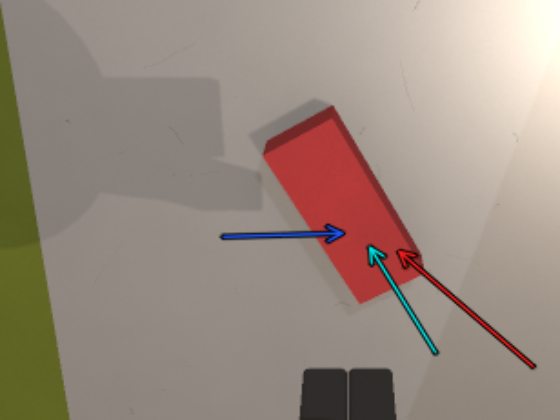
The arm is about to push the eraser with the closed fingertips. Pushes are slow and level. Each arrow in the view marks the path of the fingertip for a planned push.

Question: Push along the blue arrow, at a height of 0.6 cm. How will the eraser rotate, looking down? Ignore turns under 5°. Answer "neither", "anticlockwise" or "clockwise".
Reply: anticlockwise

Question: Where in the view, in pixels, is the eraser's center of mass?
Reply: (346, 208)

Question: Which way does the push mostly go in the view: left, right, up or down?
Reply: right
